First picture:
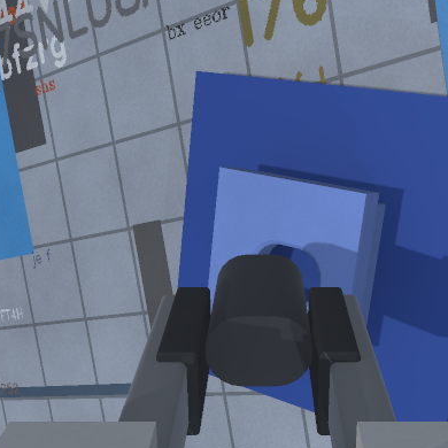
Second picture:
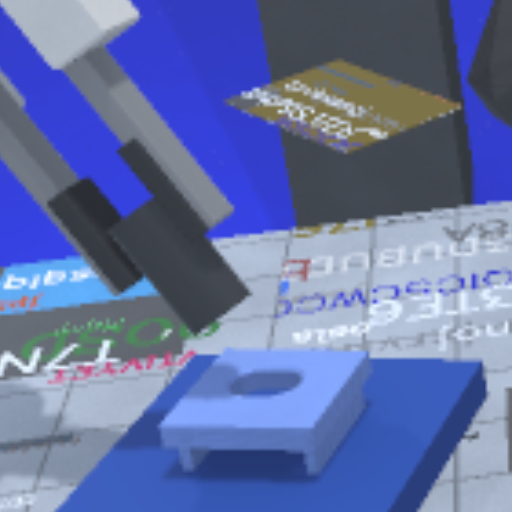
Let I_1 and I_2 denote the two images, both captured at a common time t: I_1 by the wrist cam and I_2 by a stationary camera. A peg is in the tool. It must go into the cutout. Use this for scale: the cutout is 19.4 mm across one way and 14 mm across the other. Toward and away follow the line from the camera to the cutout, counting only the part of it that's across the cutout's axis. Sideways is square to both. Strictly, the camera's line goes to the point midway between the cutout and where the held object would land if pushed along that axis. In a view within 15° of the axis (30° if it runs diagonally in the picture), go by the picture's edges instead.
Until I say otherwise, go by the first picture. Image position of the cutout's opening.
(283, 274)
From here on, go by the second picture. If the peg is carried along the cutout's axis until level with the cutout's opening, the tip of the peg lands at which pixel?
(236, 384)
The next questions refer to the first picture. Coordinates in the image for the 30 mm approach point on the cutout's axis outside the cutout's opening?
(209, 292)
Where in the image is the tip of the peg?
(260, 283)
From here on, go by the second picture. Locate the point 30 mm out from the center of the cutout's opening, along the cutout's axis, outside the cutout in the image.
(246, 282)
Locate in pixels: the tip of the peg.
(222, 314)
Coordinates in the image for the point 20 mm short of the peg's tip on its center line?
(175, 255)
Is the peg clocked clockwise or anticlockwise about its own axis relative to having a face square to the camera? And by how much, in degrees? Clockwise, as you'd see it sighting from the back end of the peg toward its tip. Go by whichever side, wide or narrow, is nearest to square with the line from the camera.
31 deg clockwise
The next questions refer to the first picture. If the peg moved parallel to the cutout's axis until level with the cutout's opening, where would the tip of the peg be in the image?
(309, 271)
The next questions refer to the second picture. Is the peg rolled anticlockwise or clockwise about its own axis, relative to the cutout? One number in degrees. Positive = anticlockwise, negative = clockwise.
+5
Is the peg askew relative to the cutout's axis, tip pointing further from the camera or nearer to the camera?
Nearer
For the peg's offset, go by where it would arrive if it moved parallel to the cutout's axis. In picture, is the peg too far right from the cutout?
No
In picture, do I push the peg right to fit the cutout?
Yes
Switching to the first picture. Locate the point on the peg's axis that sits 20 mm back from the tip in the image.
(259, 318)
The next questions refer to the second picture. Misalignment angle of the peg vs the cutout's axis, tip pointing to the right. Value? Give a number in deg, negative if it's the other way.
+26
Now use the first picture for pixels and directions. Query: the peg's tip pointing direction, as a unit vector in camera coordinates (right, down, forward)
[0.00, -0.36, 0.93]
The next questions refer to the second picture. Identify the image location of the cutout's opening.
(265, 380)
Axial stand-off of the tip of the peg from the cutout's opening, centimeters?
2.2 cm
